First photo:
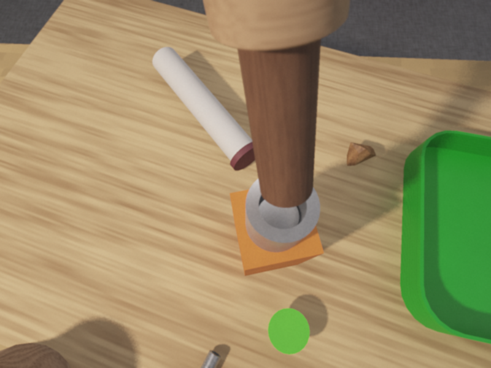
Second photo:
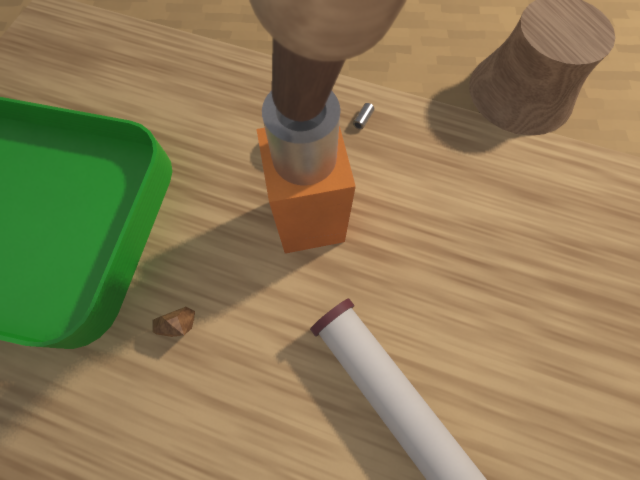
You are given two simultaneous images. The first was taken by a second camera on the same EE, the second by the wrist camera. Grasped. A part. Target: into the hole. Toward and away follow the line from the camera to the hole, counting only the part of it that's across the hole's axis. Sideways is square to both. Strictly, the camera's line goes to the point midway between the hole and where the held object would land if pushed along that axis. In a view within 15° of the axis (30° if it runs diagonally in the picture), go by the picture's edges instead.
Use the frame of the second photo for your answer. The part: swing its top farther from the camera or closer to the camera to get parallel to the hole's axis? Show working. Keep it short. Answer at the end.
If it were straight, the part would be seen about 42° from end-on
It's seen about 21° from end-on
Its top leans 42 - 21 = 21° closer to the camera, so its bottom points farther from the camera
Answer: Farther
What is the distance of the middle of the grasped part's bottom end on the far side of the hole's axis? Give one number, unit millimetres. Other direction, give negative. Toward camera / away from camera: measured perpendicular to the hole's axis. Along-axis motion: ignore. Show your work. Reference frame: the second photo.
The second photo: bottom at (299,93), hole at (301,110)
The first photo: bottom at (286,186), hole at (282,205)
Let g be the gap along the axis, d the offset away from the second photo's camera, and s the offset to the right in the second photo
s ≈ -0.1 mm
In the second photo it looks 5.9 mm out along the axis: 0.63 g + 0.77 d = 5.9
In the first photo it looks 7.3 mm out along the axis: 0.29 g - 0.83 d - 0.48 s = 7.3
Solving: g = 14.0 mm, d = -3.8 mm
Answer: -3.8
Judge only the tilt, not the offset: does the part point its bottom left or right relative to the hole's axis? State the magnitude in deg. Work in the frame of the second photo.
Left, 6°
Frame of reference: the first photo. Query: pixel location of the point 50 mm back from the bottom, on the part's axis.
(279,66)
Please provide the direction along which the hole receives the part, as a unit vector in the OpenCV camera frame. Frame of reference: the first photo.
[0.00, 0.33, 0.94]
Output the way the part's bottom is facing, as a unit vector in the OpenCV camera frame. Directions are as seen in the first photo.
[0.14, 0.65, 0.75]
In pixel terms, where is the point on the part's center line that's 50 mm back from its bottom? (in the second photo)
(317,15)
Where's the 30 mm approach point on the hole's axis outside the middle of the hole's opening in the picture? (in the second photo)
(296,50)
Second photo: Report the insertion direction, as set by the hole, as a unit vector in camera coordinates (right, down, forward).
[0.00, 0.33, 0.94]
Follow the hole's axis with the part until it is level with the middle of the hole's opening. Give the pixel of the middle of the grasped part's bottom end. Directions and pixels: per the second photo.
(301,117)
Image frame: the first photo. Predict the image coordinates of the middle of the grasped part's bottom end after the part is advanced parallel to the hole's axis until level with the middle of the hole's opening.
(281,196)
